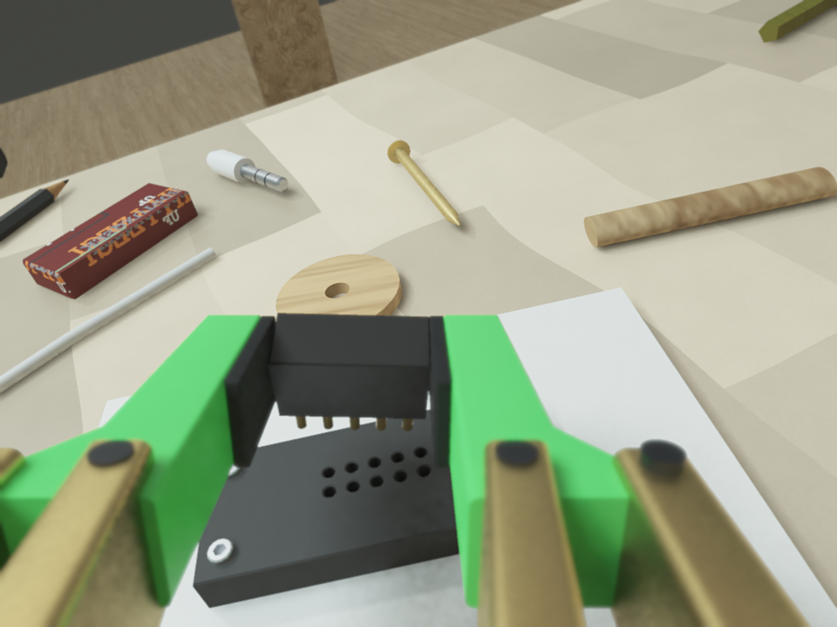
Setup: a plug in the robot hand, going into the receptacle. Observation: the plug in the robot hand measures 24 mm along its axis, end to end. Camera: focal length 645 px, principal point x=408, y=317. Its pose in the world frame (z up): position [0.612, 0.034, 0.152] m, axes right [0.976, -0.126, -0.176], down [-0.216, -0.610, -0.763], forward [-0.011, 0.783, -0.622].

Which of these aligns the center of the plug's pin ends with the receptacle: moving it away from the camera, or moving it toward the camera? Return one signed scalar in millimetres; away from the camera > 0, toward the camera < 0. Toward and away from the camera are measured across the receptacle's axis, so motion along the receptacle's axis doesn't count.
-0.1
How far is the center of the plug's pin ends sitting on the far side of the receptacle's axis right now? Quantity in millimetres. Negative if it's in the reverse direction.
0.1
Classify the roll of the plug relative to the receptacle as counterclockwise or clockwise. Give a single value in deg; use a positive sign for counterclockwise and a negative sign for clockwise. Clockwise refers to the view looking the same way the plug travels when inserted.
-8.2
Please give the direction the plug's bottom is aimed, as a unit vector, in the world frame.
[-0.18, 0.20, -0.96]
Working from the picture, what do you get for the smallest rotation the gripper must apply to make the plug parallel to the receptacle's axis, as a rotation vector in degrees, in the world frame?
[-12, -11, 0]
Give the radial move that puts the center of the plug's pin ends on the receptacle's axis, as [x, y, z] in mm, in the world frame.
[0.2, -0.1, 0.0]
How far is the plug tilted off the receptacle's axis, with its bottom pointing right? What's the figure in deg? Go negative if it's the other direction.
-8.4
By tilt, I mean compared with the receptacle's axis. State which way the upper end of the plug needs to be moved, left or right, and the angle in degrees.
Left, 8.4 degrees
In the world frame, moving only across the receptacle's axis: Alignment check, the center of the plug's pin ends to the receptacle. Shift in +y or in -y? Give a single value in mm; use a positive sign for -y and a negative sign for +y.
0.1
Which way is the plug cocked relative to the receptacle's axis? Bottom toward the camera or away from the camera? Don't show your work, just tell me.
away
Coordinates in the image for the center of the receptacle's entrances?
x=375, y=471
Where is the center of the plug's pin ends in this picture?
x=355, y=414
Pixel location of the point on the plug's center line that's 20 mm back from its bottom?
x=352, y=352
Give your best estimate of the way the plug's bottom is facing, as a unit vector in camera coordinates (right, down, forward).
[-0.04, 0.65, 0.76]
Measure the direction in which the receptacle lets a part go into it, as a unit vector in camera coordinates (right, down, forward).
[0.18, 0.76, 0.62]
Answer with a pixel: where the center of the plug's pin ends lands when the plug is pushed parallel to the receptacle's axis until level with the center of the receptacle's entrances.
x=374, y=471
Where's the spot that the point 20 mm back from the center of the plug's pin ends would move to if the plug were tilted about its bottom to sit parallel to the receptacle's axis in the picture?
x=329, y=338
